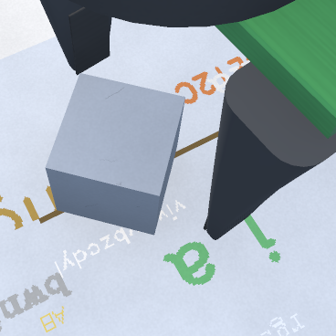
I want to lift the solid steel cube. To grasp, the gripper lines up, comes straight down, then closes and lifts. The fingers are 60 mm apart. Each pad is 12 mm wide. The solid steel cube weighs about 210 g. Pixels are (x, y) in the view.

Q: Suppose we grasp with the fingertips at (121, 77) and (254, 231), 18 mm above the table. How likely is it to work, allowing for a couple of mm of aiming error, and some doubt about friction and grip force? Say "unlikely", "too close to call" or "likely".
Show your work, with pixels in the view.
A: Way in: clear.
The fingers overlap it by 12 mm from their tips.
They meet a corner or a slope.
That's too steep for friction to hold.
Answer: unlikely
